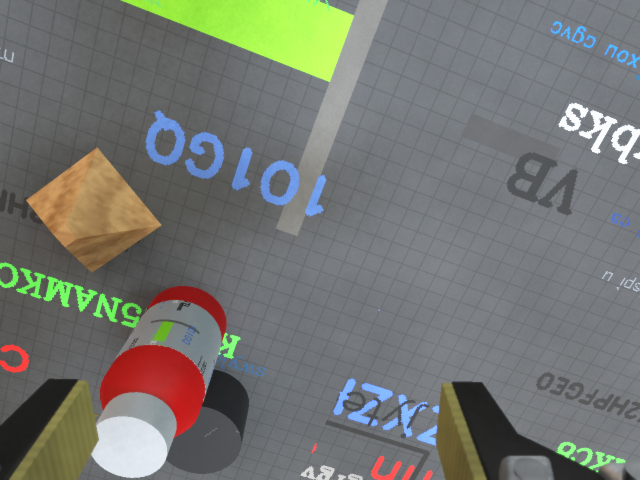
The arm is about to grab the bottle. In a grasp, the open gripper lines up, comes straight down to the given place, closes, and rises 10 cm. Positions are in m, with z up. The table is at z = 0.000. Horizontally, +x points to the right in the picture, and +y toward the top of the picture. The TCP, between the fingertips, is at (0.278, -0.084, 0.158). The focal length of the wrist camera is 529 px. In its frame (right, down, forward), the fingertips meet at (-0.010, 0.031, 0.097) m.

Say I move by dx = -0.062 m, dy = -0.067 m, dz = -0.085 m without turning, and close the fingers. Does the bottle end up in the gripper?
Yes
